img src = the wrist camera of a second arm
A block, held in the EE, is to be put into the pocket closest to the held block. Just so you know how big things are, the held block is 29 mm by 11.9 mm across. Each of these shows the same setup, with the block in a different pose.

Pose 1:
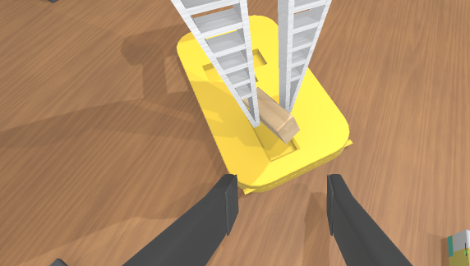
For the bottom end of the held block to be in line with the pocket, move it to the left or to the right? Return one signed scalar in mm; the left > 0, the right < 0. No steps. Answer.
3.2

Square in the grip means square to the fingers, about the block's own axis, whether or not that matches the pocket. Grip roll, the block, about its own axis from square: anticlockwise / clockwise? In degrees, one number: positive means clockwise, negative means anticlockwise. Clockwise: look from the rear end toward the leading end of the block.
-17

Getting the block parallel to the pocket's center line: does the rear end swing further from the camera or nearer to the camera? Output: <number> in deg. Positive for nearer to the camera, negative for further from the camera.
-8

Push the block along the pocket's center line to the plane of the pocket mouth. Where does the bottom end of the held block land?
(277,129)

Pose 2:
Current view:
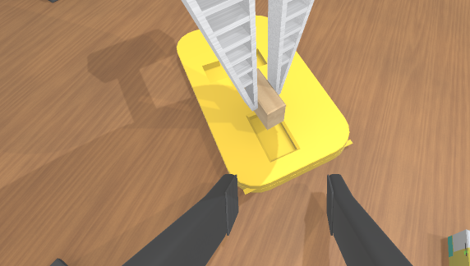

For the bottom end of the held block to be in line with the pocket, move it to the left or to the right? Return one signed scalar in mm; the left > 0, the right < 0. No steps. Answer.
-4.7

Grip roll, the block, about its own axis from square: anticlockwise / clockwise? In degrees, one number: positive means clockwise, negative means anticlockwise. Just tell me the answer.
5

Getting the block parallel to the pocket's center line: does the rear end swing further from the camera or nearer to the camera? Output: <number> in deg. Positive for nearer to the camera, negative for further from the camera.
-6

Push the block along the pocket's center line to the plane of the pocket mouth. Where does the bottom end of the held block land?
(263,115)

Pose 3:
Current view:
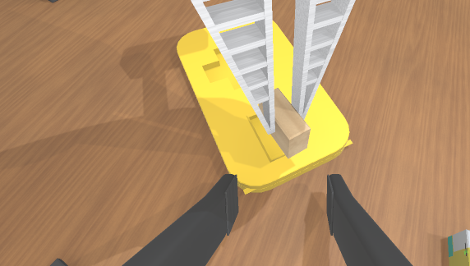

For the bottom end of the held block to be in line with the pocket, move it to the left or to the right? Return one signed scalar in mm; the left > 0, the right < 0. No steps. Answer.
6.1

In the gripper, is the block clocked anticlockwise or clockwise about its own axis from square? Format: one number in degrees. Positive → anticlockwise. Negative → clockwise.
6

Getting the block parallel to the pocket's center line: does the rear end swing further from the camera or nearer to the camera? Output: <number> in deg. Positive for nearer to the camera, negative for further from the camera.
0

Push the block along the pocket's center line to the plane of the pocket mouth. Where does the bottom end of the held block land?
(282,150)

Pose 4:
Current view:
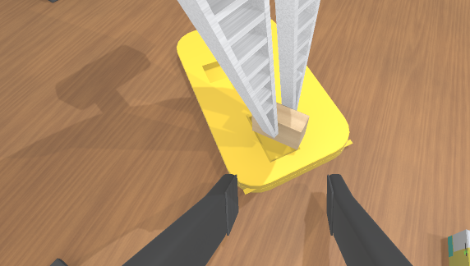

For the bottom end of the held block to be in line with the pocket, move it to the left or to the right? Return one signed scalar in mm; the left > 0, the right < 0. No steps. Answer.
4.0

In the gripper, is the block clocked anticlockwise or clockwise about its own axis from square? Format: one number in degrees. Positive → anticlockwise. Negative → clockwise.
12

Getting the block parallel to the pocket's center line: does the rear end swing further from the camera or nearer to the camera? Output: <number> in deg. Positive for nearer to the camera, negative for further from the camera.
1

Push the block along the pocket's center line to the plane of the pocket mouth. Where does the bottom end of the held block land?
(278,138)

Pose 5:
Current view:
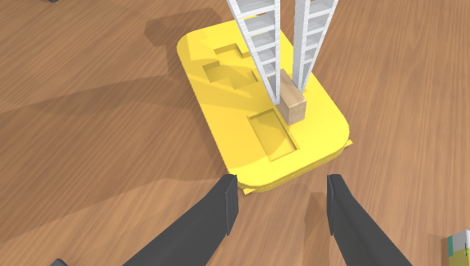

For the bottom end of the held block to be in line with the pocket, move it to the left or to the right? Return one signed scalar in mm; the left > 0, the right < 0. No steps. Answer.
8.8

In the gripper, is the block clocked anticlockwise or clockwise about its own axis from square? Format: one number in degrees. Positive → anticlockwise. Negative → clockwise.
2

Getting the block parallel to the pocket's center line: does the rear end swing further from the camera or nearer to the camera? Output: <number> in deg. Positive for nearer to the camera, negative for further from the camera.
0

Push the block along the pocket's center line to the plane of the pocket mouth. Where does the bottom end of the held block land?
(285,107)

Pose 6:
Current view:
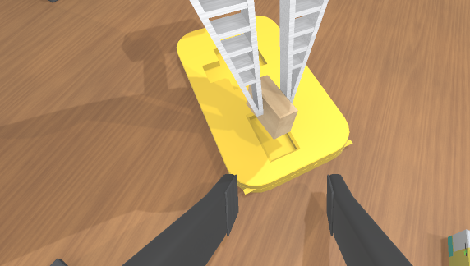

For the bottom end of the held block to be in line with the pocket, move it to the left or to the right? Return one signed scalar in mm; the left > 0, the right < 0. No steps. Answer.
-2.2

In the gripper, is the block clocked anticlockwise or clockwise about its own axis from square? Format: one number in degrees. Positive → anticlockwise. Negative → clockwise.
9

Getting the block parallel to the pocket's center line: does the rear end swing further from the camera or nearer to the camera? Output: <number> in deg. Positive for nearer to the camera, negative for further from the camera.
4

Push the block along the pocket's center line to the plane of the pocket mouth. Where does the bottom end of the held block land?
(268,129)

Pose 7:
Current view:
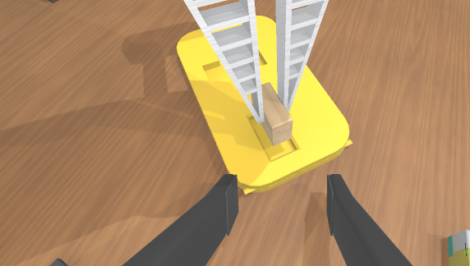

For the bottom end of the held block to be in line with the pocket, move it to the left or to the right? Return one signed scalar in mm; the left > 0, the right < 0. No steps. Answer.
0.0

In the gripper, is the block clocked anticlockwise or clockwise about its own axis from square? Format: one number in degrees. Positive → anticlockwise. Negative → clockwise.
0

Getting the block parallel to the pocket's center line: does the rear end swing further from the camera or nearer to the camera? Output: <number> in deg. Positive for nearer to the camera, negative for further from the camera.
0

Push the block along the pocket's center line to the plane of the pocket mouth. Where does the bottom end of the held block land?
(272,131)
